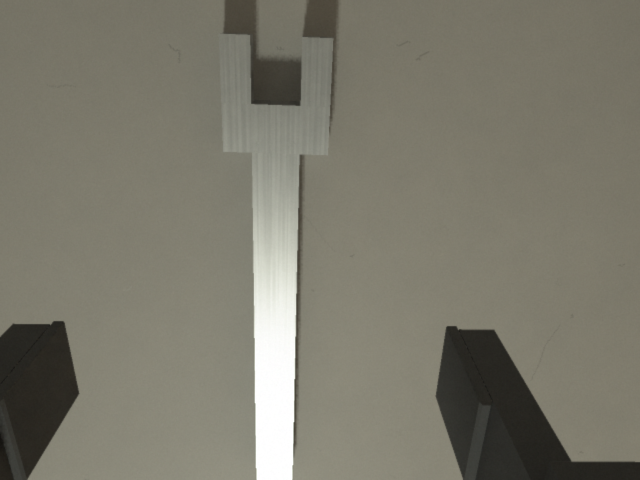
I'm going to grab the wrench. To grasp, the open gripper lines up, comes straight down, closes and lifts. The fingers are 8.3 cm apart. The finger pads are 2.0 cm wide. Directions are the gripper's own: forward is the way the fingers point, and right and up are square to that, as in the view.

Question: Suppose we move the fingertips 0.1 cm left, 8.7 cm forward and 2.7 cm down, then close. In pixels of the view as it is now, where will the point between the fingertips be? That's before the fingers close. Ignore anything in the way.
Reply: [277, 280]

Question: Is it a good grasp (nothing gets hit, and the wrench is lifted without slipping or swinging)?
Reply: Yes.

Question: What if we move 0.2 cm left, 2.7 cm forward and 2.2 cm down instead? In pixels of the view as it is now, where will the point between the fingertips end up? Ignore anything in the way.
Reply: [260, 363]

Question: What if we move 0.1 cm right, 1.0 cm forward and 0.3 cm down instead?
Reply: [267, 344]

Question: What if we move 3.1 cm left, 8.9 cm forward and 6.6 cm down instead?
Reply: [208, 356]

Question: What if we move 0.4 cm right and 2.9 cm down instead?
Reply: [278, 454]
